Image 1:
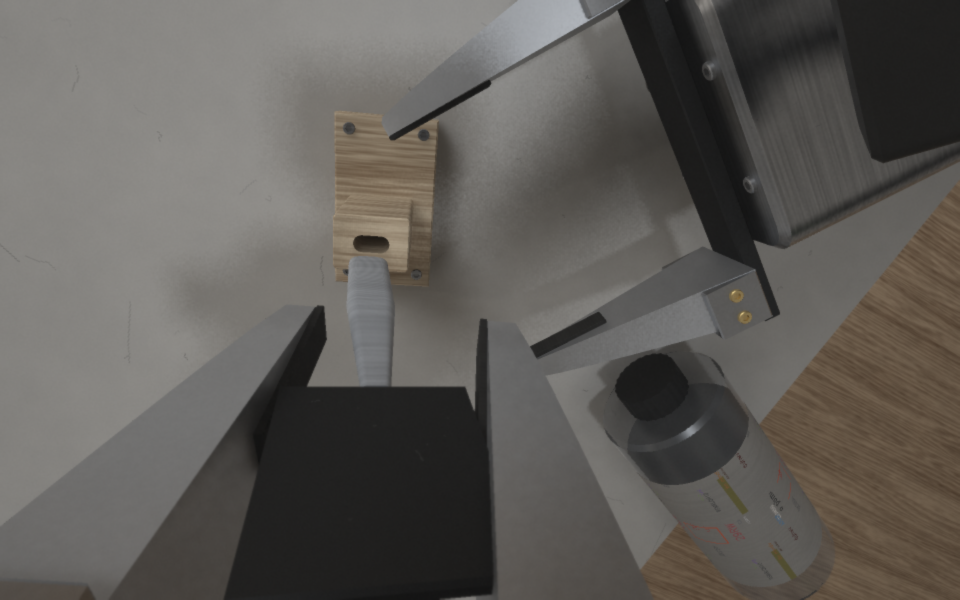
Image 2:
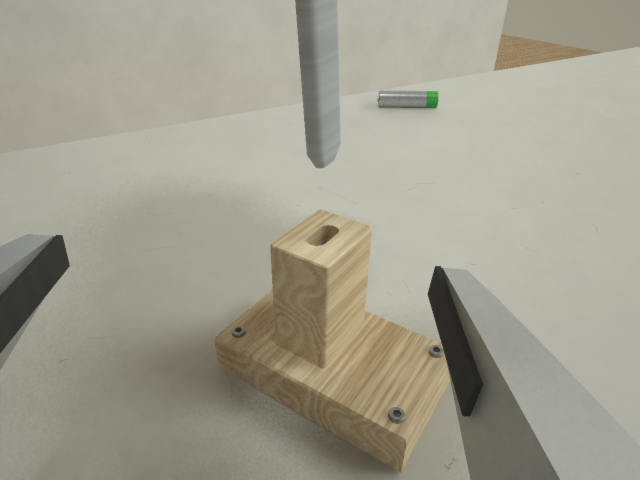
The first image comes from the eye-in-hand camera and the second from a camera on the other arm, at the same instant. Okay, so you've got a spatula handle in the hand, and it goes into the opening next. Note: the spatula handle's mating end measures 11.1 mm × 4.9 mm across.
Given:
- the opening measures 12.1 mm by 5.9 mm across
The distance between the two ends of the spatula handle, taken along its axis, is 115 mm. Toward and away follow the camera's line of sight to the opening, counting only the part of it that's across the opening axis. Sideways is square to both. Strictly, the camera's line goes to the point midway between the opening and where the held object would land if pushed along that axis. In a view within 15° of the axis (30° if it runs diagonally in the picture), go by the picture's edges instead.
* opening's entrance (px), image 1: x=371, y=244
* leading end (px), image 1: x=368, y=261
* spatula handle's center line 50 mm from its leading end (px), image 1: x=372, y=329
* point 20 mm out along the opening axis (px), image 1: x=364, y=261
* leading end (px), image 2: x=324, y=162
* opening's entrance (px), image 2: x=322, y=235
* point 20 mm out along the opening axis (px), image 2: x=324, y=169
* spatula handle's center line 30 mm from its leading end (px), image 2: x=318, y=37
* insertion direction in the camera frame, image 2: [-0.01, 0.84, 0.54]
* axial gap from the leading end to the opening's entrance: 22.6 mm
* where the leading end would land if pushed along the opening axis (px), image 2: x=323, y=238
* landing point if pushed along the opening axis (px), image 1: x=375, y=241
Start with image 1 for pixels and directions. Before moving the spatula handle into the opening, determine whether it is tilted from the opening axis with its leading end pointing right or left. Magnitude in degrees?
left, 7 degrees
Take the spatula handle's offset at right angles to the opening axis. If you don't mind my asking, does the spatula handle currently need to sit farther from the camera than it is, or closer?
farther
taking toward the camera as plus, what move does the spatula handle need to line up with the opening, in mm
-1.4 mm
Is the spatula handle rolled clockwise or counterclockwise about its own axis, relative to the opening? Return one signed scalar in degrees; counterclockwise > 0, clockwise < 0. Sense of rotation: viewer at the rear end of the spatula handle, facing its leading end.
-2
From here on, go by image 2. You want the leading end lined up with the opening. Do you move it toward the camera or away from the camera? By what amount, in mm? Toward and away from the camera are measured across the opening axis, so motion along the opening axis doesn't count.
away, 1.7 mm
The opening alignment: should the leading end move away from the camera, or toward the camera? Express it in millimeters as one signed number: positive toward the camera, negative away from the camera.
-1.7
